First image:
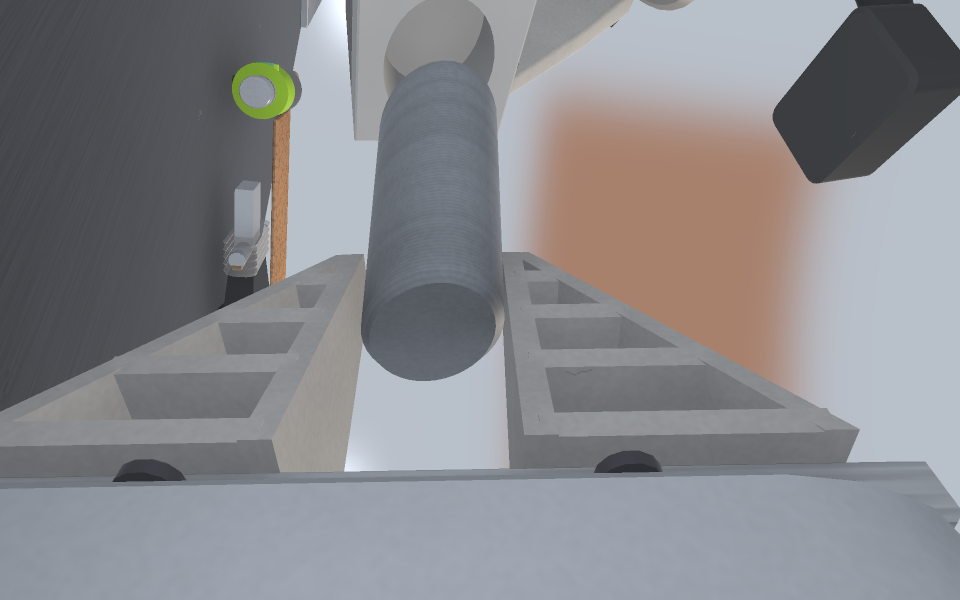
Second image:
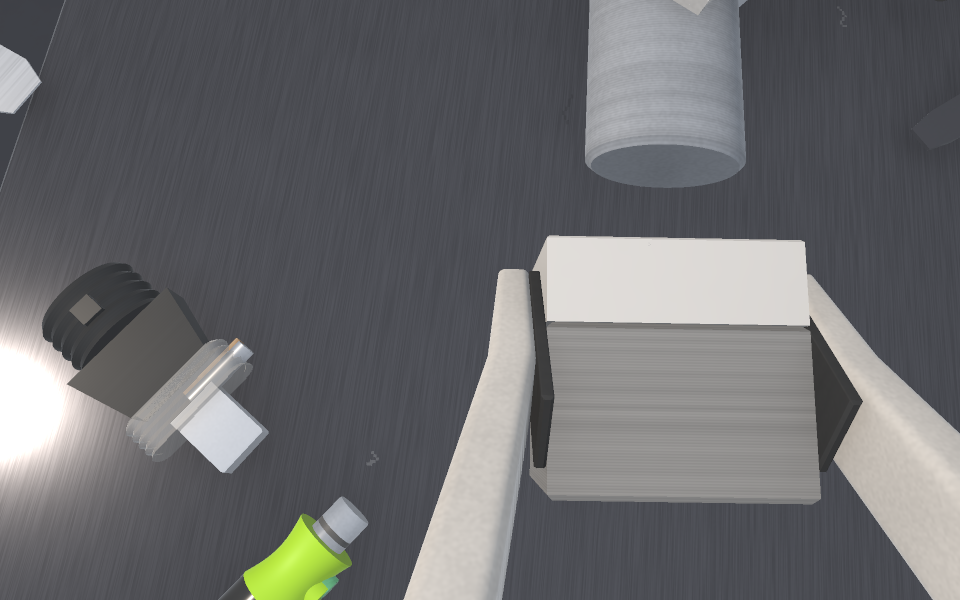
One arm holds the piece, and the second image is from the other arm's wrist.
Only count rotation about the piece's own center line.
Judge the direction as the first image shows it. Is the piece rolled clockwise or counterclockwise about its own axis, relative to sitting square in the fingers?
Clockwise

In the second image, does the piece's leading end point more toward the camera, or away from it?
Toward

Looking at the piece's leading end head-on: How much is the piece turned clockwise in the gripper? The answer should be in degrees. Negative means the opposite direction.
-13

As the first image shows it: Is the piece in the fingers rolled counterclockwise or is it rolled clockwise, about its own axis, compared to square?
Clockwise

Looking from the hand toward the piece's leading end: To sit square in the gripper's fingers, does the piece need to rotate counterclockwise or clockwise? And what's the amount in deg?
13° counterclockwise
